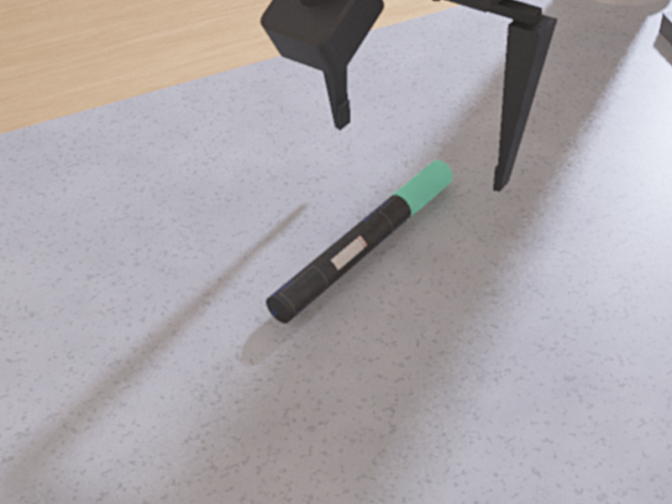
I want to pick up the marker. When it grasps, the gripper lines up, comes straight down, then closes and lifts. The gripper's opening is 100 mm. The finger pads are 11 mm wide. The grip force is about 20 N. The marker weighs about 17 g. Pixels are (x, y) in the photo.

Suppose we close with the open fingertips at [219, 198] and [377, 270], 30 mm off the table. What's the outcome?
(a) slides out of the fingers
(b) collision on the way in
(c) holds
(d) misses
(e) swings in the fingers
d
